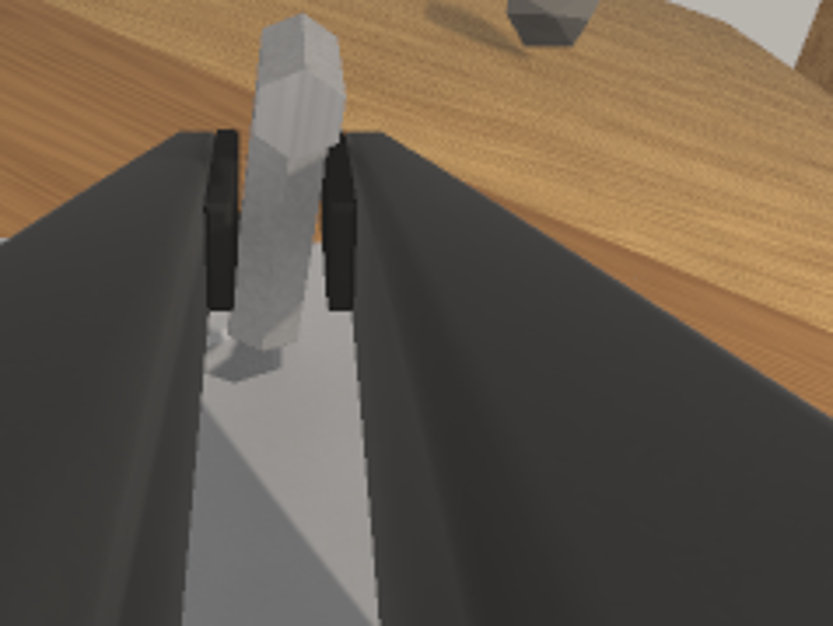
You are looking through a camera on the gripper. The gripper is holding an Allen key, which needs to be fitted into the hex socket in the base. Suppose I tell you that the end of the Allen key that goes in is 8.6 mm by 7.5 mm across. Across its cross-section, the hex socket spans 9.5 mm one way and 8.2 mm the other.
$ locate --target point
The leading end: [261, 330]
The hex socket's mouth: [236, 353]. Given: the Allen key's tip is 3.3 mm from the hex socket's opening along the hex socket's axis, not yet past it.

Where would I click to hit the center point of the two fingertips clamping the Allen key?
[280, 176]
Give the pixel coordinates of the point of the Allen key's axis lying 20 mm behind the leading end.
[284, 168]
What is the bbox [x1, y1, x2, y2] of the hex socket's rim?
[197, 332, 273, 376]
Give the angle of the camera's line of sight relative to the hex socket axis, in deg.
57°
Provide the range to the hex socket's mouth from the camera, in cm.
11.4 cm
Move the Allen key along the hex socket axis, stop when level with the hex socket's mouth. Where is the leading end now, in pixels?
[262, 356]
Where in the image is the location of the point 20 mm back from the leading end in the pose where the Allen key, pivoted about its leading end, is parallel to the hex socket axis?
[260, 161]
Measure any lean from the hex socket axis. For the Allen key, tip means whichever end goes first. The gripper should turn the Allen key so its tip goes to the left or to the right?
So the tip goes to the right.
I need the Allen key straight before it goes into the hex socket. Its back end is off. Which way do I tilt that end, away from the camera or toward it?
Away from the camera.
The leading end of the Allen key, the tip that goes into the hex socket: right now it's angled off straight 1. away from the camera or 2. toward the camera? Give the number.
1
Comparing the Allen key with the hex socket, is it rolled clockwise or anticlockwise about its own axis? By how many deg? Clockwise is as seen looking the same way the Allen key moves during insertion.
0°
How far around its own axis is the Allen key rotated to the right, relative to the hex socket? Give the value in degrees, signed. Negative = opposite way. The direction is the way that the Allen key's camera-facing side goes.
0
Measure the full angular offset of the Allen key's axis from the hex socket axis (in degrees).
8°
